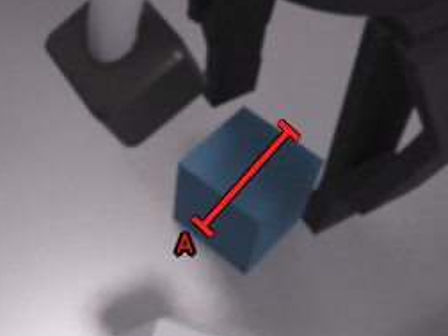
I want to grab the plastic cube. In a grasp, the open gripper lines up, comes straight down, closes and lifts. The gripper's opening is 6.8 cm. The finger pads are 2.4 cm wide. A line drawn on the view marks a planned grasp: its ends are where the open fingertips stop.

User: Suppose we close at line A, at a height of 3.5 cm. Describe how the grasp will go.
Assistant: It's held firmly, and lifts cleanly.
